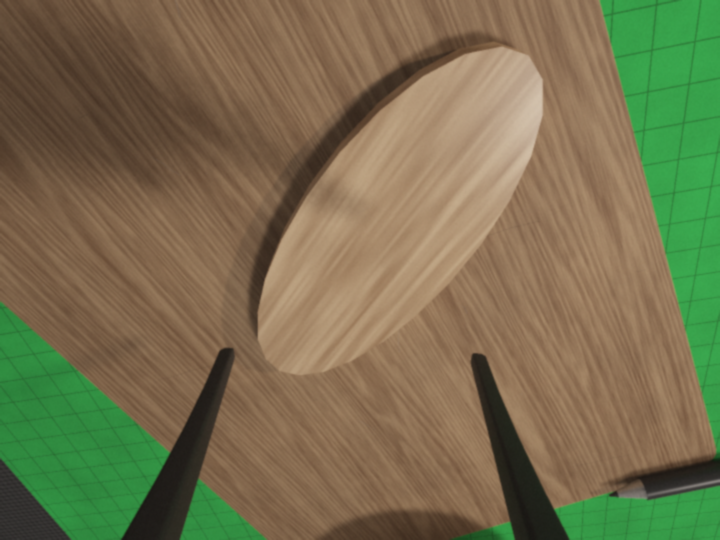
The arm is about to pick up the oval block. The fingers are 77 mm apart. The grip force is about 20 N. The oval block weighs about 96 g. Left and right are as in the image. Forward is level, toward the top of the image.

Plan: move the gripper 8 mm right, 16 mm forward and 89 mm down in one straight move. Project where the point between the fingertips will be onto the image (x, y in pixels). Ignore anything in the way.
(373, 200)

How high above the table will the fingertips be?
0 mm

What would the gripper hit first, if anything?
The oval block
